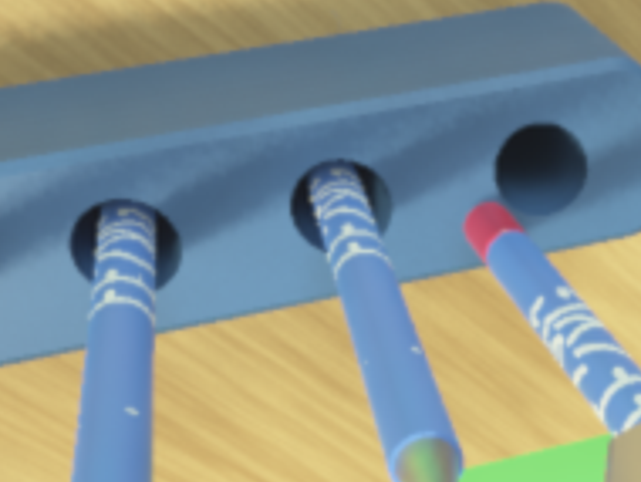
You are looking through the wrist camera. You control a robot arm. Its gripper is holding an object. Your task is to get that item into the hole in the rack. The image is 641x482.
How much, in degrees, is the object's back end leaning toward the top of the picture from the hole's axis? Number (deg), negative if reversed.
-2
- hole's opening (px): x=541, y=170
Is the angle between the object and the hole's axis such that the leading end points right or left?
left
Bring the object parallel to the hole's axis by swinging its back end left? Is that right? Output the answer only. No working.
yes
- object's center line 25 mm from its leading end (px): x=539, y=290
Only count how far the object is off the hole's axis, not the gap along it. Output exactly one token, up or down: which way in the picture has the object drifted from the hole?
down
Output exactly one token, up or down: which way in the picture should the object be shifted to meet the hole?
up
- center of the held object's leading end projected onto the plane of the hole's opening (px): x=485, y=222
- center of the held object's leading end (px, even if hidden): x=486, y=223
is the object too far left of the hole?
yes
